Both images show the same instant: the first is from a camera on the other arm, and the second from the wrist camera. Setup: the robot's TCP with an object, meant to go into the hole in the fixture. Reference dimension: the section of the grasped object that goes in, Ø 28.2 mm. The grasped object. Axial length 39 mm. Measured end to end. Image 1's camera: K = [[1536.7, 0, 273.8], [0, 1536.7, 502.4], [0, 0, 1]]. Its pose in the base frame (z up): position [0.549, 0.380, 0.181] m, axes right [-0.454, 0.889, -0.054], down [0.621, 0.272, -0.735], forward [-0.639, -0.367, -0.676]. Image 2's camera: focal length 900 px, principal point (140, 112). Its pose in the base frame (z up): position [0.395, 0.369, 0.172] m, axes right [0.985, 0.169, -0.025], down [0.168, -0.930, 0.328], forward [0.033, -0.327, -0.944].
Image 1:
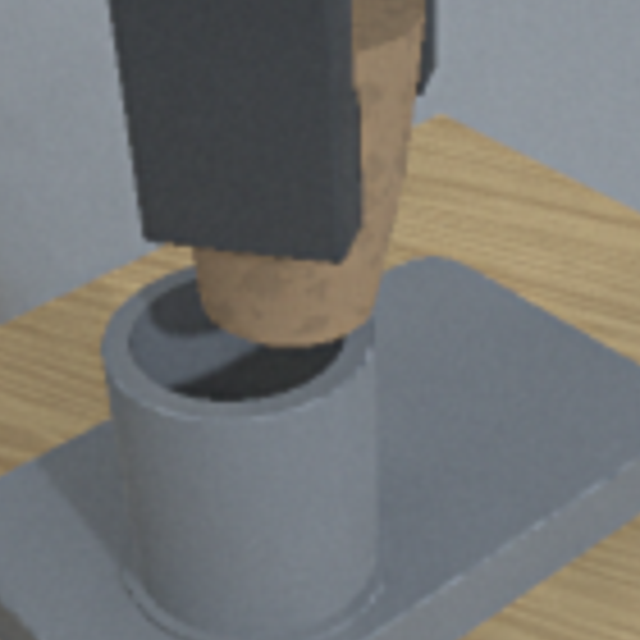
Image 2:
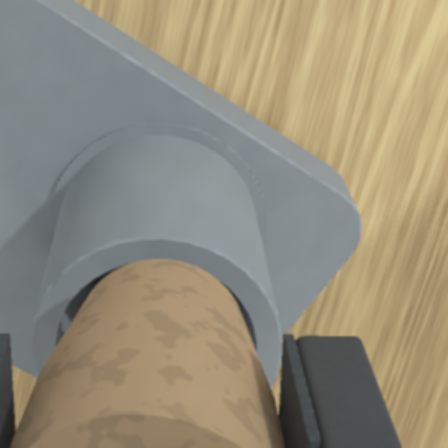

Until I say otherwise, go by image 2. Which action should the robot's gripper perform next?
Tilt the object's tail end 3 degrees to the right and 3 degrees further from the camera, pivoting on its leading end. Shift the object 0.7 mm to the left and 7.7 mm further from the camera. Then slide it straight in.
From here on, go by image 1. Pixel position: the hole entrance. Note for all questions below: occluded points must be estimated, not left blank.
(237, 333)
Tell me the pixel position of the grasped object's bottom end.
(288, 295)
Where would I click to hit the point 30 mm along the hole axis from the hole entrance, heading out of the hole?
(220, 130)
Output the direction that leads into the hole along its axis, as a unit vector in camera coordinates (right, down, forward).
[0.05, 0.73, 0.68]
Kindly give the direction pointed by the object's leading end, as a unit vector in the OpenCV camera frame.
[0.00, 0.76, 0.65]
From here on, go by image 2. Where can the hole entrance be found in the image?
(155, 350)
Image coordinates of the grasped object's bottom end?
(161, 334)
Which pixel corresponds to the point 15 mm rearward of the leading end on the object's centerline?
(155, 400)
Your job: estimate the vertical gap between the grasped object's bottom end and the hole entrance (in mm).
7.7
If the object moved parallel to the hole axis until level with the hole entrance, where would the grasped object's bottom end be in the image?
(161, 304)
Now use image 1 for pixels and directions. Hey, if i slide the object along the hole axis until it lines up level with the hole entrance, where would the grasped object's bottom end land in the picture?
(291, 344)
